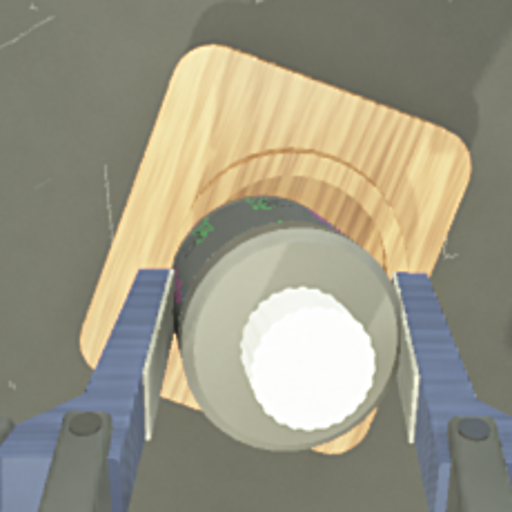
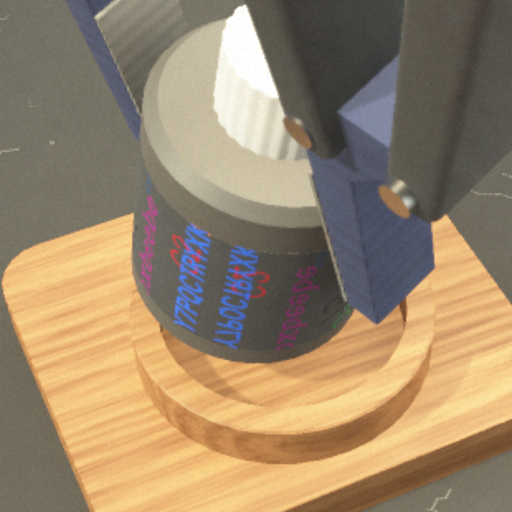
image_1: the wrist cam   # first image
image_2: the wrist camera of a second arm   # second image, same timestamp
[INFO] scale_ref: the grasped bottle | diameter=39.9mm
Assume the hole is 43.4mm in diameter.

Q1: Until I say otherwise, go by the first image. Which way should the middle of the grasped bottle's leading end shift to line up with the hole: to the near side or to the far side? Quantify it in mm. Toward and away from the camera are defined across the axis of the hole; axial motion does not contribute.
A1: near side, 1.9 mm

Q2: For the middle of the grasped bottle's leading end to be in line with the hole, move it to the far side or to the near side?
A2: near side

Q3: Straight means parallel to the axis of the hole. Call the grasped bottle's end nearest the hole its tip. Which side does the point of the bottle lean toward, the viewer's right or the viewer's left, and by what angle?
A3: The viewer's left, 11°

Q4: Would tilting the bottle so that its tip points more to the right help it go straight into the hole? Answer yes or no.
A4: yes

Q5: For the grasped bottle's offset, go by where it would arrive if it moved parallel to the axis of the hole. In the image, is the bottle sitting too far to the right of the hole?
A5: No

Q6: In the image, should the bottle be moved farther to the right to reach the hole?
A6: Yes

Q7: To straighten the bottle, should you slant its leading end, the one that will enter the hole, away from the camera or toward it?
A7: toward
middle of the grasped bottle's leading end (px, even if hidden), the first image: (258, 283)
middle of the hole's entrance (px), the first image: (291, 270)
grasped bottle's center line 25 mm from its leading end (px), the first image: (280, 316)
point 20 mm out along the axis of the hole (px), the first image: (291, 297)
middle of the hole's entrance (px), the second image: (282, 305)
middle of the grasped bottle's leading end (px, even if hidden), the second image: (247, 269)
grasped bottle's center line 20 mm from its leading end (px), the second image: (262, 198)
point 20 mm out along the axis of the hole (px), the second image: (280, 226)
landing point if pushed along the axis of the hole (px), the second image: (248, 288)
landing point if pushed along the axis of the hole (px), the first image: (259, 276)
